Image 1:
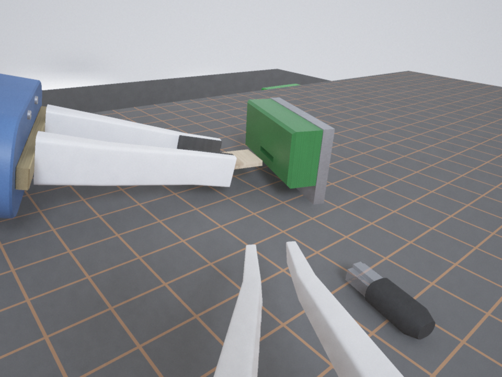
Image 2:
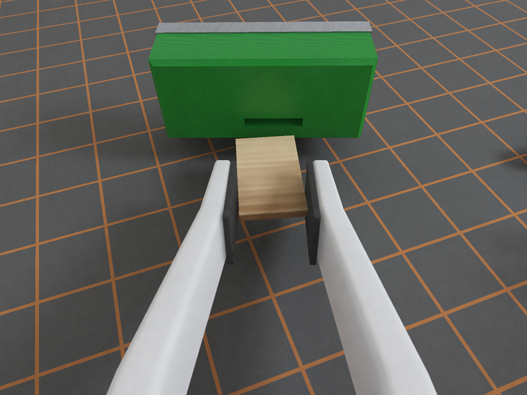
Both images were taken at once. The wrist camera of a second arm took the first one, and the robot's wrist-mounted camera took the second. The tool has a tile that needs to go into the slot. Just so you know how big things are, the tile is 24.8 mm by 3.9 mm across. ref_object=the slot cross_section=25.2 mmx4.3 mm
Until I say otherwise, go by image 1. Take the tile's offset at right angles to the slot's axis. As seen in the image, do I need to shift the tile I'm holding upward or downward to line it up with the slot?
upward

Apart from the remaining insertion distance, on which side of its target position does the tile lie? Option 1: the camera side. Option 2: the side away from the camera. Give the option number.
2

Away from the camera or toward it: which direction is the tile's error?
Away from the camera.

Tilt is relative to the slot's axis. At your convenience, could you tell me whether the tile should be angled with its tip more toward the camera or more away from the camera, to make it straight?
Toward

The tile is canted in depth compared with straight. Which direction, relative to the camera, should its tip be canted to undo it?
Toward the camera
